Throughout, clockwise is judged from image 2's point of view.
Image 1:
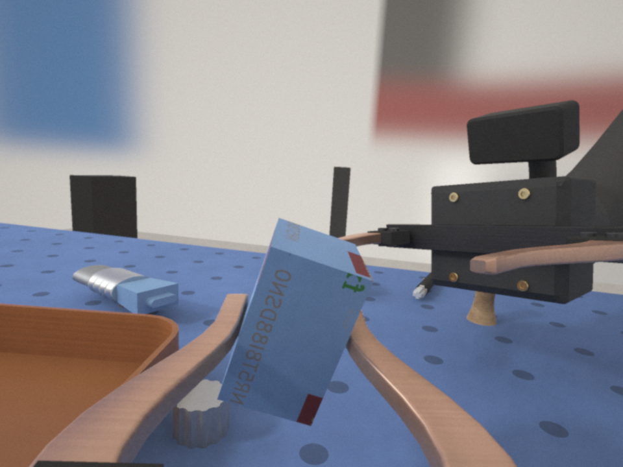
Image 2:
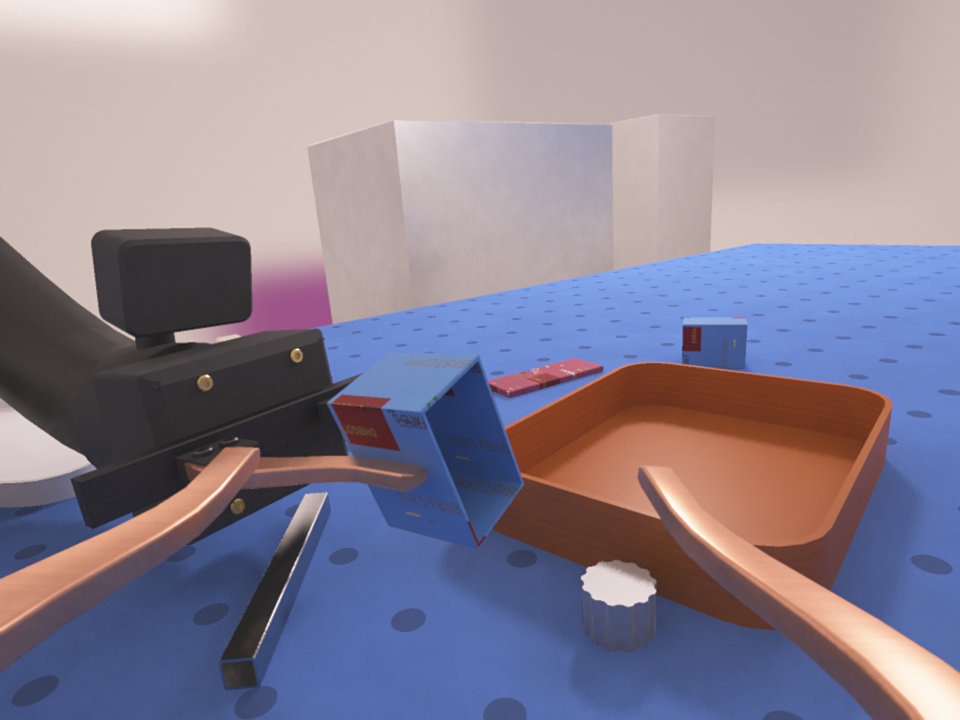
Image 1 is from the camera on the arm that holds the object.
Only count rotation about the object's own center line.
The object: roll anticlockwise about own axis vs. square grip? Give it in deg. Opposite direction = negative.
16.5

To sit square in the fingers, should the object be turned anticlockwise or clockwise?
clockwise
